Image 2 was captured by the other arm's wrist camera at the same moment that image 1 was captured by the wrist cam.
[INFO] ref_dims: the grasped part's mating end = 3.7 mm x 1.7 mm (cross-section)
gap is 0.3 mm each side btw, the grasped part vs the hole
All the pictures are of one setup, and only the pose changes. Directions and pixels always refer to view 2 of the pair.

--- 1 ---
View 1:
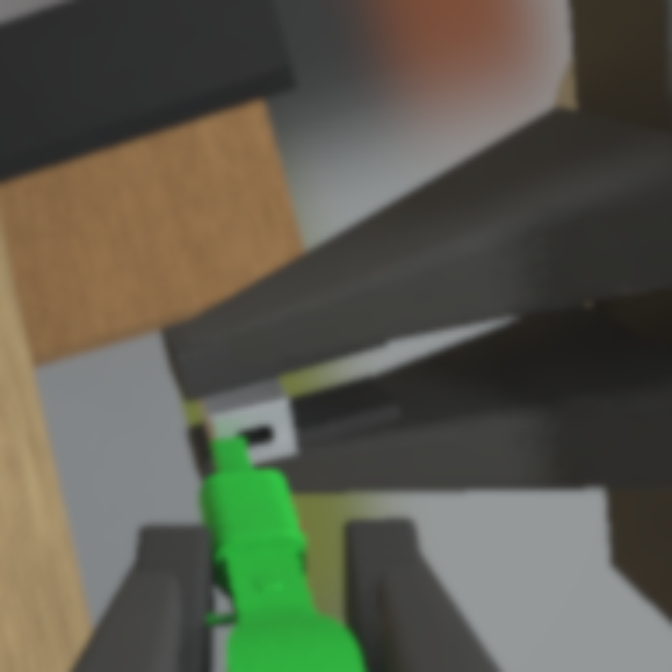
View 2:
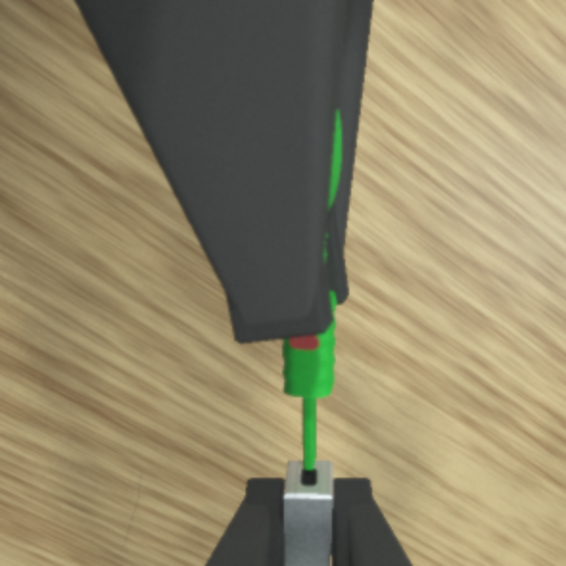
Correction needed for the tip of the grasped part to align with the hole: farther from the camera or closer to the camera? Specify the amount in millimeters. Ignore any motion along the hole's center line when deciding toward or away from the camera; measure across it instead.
3.1 mm closer
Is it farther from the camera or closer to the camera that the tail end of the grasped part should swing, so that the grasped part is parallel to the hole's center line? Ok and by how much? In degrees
2° closer
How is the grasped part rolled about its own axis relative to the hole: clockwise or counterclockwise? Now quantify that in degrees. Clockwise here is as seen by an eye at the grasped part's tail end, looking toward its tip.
7° clockwise
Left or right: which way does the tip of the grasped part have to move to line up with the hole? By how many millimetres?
0.1 mm left
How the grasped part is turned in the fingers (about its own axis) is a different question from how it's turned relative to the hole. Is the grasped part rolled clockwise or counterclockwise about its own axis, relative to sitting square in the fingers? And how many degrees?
1° counterclockwise

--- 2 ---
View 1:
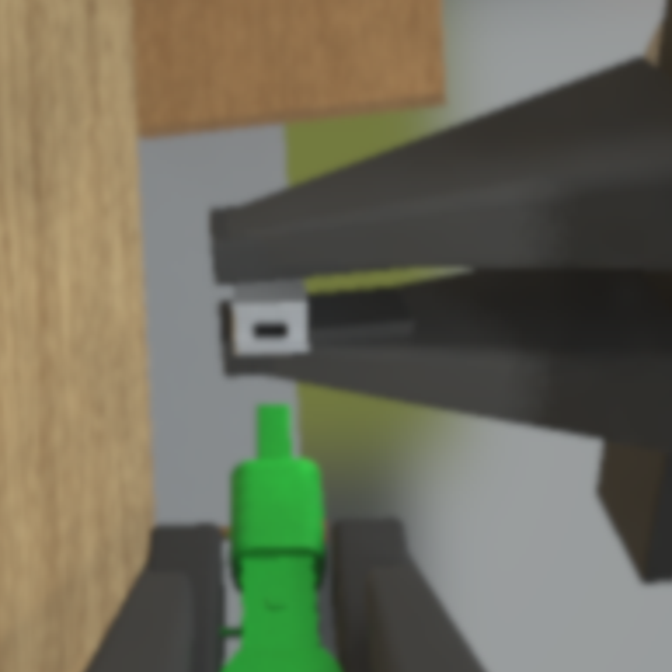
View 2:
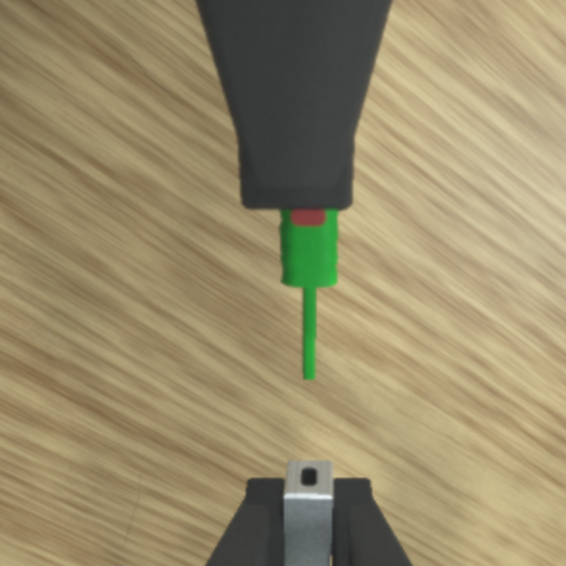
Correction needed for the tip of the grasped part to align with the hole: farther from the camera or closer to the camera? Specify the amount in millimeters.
0.0 mm
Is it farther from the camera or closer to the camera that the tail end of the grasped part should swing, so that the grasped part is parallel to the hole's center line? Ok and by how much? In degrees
0°
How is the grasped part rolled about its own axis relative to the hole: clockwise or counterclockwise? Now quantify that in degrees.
0°
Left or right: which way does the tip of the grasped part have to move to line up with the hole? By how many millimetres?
0.0 mm
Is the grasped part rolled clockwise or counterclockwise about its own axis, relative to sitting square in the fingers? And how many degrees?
0°
